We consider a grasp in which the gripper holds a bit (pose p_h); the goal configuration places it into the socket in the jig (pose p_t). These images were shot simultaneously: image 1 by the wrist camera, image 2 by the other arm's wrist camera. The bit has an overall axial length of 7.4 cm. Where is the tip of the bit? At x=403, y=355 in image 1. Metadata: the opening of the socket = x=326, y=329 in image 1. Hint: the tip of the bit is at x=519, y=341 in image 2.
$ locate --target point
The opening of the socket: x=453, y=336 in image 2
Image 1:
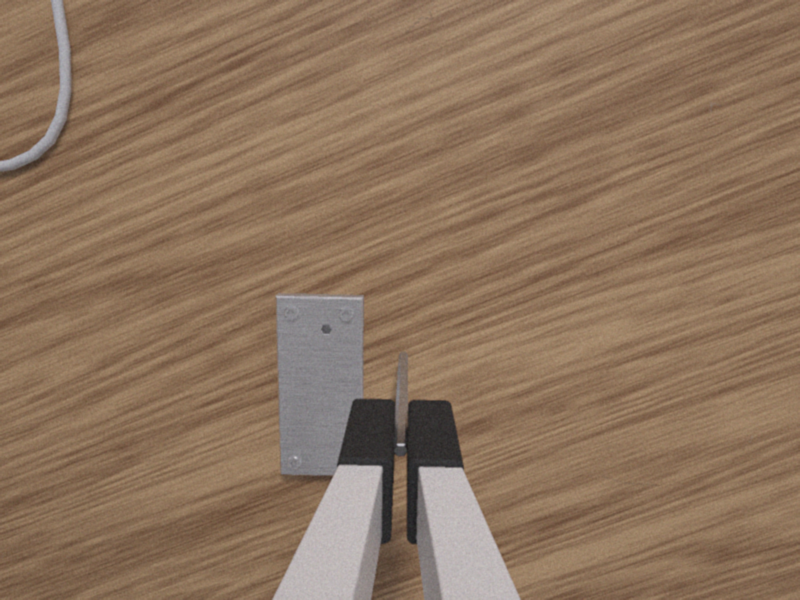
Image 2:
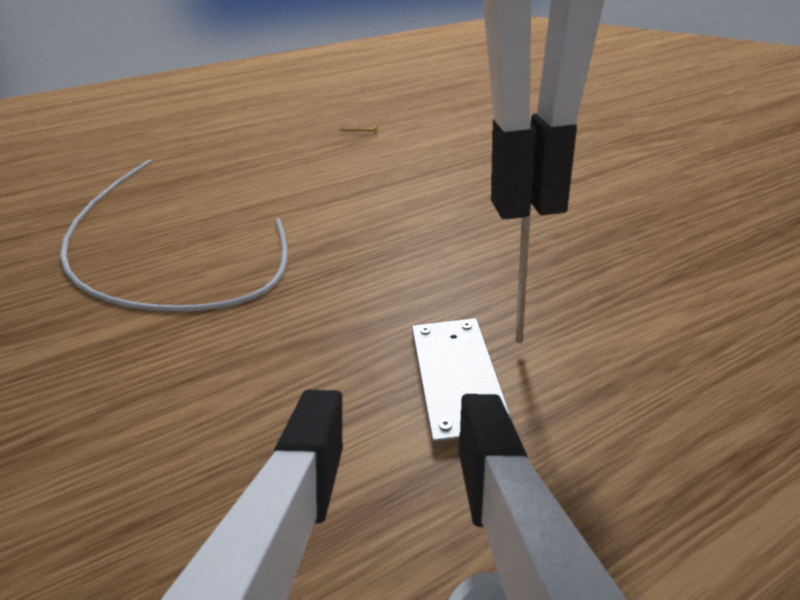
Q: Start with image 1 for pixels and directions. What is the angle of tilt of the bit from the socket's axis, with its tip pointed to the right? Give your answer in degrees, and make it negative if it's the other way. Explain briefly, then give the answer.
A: Tip at x=403, y=355
50 mm back along its center line: x=401, y=409
If it were straight, that would be at x=402, y=414
The difference has a component of 1.8 px to the left
At about 3.9 px/mm, that's 1.8 / 3.9 = 0.5 mm
Its tail end leans asin(0.5 / 50) = 1° that way, so its tip points to the right
So: 1
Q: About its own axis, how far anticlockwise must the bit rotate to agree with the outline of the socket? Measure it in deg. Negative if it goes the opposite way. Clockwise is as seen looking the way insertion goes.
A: 0
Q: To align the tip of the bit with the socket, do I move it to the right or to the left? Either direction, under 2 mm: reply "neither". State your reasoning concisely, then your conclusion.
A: Tip at x=403, y=355, socket at x=326, y=329
Gap along the axis ≈ 0.2 mm
Pushed straight in, it lands at x=403, y=355
Its miss has a component of 81.2 px to the right
Scale that way ≈ 2.93 px/mm
Offset = 81.2 / 2.93 = 27.7 mm
So: left
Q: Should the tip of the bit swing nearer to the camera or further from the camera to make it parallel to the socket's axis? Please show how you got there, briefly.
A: If it were straight, the bit would be seen about 17° from end-on
It's seen about 16° from end-on
Its tail end leans 17 - 16 = 1° nearer to the camera, so its tip points further from the camera
So: nearer
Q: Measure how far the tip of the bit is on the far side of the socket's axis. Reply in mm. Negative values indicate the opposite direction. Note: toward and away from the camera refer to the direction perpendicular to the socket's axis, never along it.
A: 2.1
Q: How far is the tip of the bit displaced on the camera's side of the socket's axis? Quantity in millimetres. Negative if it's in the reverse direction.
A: -2.1
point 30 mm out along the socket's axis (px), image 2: x=452, y=278
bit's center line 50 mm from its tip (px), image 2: x=525, y=234
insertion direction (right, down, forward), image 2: [0.08, 0.82, 0.57]
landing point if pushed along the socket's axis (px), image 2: x=519, y=341
